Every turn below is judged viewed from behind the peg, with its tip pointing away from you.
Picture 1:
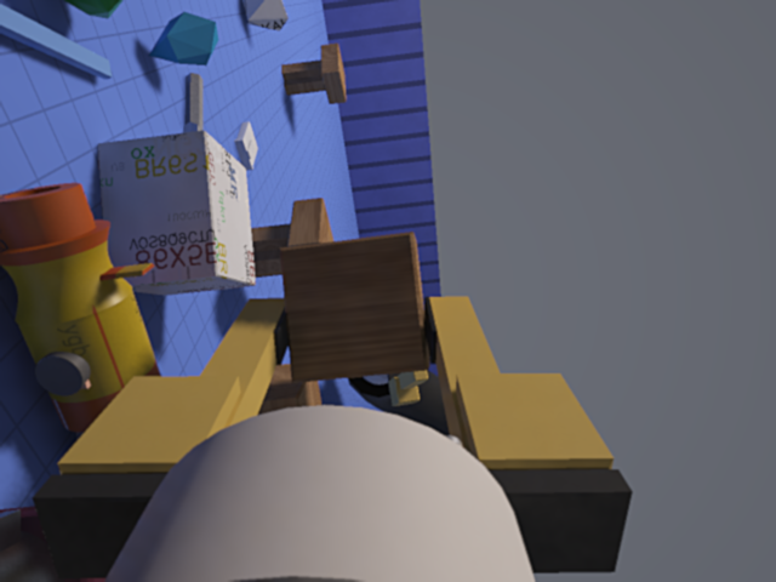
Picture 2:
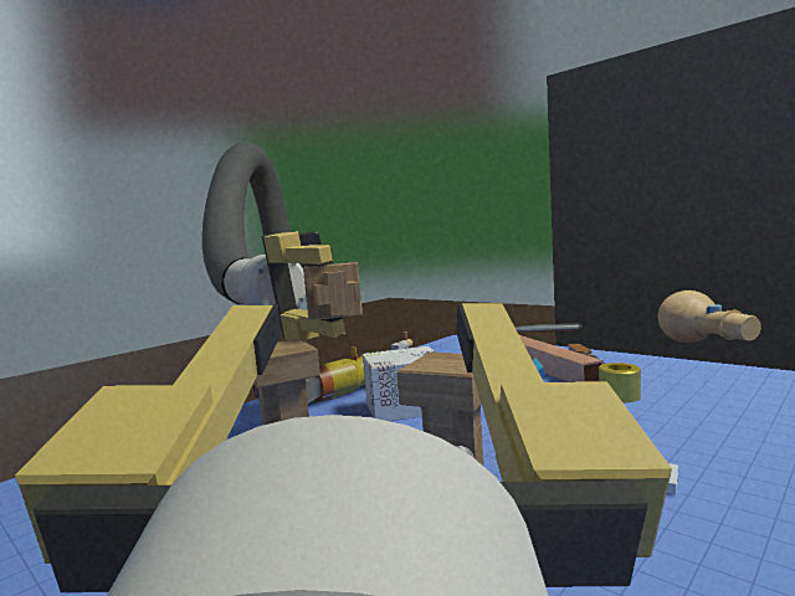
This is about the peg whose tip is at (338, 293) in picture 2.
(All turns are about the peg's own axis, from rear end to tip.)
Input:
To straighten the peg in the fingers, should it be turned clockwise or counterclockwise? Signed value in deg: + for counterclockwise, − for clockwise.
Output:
-5.6
